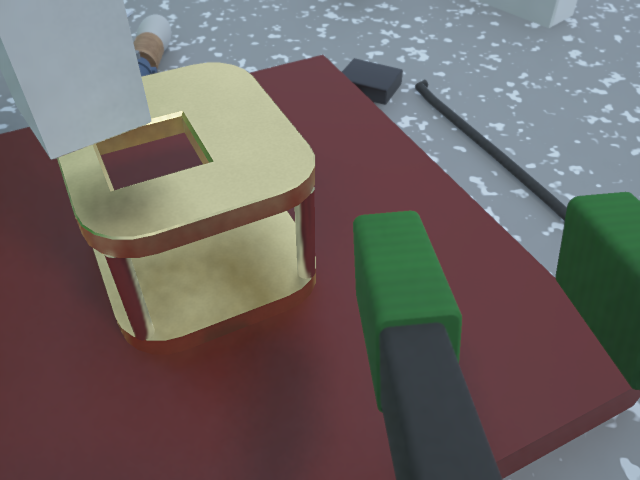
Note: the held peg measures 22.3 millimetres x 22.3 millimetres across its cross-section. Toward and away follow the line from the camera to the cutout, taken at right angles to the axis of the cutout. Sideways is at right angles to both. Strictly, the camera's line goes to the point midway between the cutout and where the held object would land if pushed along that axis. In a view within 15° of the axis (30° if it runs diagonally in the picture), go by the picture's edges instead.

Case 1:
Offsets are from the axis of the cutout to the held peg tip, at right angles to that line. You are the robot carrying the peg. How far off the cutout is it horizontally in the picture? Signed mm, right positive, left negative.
-12.1 mm

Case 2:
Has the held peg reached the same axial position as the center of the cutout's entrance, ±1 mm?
No

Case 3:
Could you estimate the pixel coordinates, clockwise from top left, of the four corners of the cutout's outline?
(92, 135), (180, 113), (209, 160), (113, 188)

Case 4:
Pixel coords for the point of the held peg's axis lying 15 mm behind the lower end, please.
(64, 56)

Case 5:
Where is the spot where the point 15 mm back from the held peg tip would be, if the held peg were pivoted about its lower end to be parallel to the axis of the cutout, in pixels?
(63, 54)

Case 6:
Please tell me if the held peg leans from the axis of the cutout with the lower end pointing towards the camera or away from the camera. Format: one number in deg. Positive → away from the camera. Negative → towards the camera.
3

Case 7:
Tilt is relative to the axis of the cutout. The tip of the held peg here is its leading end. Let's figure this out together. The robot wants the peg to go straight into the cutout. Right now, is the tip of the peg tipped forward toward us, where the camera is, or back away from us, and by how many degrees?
Back away from us, 3 degrees.

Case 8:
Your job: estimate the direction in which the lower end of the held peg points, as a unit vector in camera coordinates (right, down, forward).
[-0.02, 0.67, 0.74]

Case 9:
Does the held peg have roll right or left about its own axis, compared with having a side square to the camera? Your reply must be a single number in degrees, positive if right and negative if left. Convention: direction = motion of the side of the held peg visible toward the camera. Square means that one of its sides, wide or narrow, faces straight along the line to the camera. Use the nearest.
11

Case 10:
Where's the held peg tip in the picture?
(84, 117)

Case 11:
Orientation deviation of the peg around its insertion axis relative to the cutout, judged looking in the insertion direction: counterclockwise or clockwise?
counterclockwise

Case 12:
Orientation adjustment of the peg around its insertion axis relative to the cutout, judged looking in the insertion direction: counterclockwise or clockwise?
clockwise

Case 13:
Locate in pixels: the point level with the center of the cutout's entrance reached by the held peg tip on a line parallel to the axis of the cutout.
(98, 160)

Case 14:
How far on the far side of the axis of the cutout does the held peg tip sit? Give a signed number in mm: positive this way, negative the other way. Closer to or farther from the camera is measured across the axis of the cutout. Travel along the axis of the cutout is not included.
-0.5

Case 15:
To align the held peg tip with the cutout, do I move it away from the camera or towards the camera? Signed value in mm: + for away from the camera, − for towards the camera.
0.5

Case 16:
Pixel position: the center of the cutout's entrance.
(149, 147)

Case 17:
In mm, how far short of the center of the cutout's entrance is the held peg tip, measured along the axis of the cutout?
12.0 mm

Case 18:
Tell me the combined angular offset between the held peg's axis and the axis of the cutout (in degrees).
3
